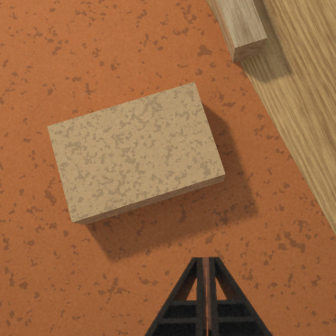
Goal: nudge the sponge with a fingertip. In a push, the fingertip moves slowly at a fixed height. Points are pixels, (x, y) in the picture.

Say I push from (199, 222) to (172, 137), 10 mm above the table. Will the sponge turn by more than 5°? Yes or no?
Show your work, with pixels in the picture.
In the picture, it goes mostly up.
The center of mass is at (138, 154).
The push's line passes right of the center of mass.
Pushing up, right of the center of mass, turns it counterclockwise.
Answer: Yes
